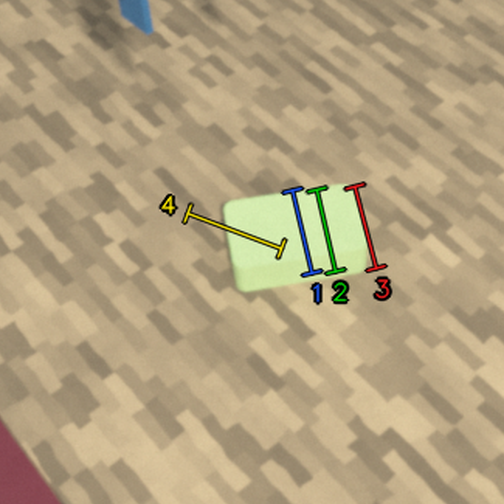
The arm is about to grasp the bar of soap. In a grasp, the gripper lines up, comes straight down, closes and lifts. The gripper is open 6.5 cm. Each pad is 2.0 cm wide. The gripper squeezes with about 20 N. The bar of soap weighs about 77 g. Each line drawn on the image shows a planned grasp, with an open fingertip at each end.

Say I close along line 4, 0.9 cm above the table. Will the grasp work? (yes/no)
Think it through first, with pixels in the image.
Open fingertips: [187, 213] and [281, 248]
Way in: a finger hits the bar of soap at [278, 247].
Answer: no
